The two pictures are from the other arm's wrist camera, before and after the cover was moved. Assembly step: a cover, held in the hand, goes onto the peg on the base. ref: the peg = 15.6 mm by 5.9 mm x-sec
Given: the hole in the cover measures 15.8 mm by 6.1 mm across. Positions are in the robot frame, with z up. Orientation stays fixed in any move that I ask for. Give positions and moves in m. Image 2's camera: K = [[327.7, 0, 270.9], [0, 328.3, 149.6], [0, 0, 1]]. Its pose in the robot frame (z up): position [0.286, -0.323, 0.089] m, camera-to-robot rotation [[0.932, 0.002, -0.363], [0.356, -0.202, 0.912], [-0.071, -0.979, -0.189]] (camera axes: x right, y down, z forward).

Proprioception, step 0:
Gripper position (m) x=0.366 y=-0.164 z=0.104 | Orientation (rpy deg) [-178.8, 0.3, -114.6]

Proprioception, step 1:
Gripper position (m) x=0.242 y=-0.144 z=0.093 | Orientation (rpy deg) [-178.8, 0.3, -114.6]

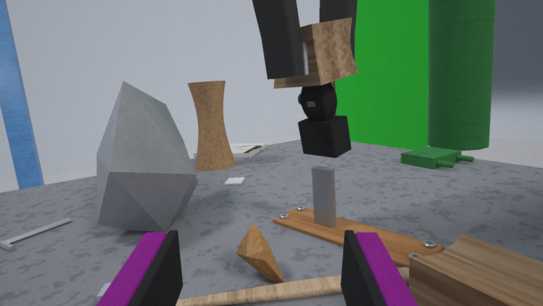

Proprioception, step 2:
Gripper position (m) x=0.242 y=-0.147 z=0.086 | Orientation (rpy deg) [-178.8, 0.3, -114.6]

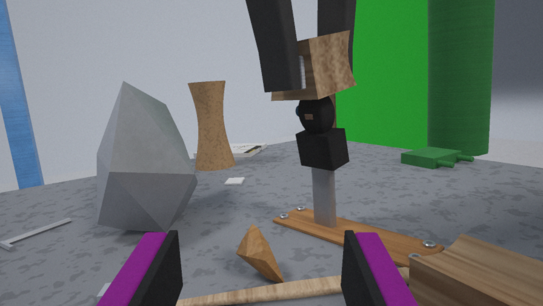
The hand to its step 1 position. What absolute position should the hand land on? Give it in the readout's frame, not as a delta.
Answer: x=0.242 y=-0.144 z=0.093
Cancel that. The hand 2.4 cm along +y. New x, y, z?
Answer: x=0.242 y=-0.123 z=0.086
